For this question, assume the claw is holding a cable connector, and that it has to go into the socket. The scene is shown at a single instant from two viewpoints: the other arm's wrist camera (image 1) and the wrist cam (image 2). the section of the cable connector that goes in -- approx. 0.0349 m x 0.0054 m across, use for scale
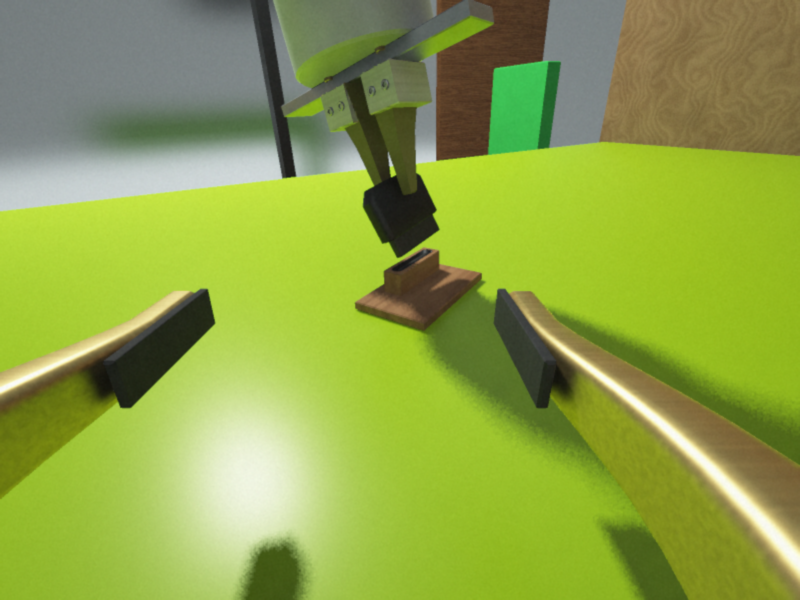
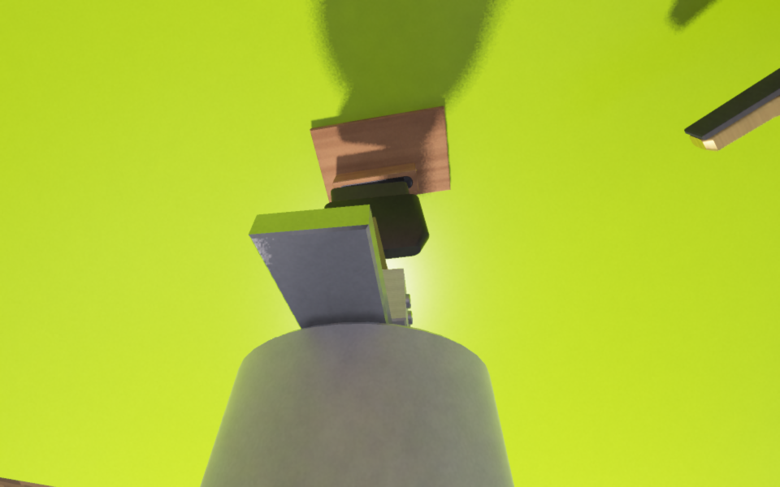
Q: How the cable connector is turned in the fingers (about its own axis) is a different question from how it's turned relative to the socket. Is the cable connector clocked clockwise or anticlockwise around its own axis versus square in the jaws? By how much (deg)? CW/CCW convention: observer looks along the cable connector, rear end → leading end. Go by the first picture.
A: Clockwise, 6°
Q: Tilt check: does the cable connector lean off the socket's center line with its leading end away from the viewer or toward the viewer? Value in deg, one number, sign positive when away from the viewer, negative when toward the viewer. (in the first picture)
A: -10
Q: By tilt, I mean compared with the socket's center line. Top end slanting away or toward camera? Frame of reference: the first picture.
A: away
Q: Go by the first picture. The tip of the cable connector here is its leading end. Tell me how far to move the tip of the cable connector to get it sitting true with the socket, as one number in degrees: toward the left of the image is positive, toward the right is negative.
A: 25°
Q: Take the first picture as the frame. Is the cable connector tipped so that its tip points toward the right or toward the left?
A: Its tip points toward the right.
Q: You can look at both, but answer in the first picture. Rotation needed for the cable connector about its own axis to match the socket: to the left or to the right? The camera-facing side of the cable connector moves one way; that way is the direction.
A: Right
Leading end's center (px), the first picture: x=419, y=243
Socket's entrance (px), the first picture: x=413, y=259
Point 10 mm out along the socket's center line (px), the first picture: x=412, y=242
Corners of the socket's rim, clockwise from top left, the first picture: x=390, y=269, x=424, y=249, x=433, y=250, x=399, y=271
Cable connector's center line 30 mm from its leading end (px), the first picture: x=393, y=191
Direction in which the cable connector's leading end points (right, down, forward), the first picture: [0.46, 0.85, 0.26]
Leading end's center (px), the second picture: x=369, y=188
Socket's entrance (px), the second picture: x=375, y=187
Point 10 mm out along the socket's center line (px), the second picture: x=374, y=194
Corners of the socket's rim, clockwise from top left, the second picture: x=339, y=186, x=410, y=176, x=411, y=187, x=342, y=197
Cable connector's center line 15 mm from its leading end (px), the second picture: x=373, y=213
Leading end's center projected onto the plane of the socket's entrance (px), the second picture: x=370, y=181
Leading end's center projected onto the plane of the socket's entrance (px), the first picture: x=419, y=259
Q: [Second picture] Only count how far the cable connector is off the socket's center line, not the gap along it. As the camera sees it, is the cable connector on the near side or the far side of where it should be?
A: the near side
